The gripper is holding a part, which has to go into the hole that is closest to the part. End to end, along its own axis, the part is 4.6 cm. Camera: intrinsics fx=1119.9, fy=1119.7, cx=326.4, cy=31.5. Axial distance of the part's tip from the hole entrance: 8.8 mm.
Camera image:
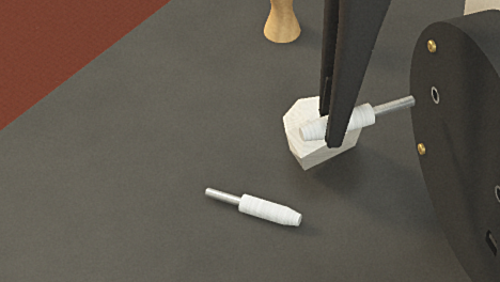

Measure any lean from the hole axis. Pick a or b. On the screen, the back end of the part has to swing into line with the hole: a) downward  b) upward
b
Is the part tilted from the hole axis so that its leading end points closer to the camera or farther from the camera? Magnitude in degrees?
2° farther
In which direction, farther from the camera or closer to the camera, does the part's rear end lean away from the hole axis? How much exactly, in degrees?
2° closer
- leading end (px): (413, 100)
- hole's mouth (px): (435, 95)
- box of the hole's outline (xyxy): [432, 89, 437, 101]
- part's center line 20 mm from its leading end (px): (365, 115)
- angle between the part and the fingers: 96°
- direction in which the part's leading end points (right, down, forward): [0.92, -0.25, 0.31]
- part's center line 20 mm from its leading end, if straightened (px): (364, 113)
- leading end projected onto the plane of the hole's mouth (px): (434, 94)
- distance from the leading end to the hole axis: 0.3 mm
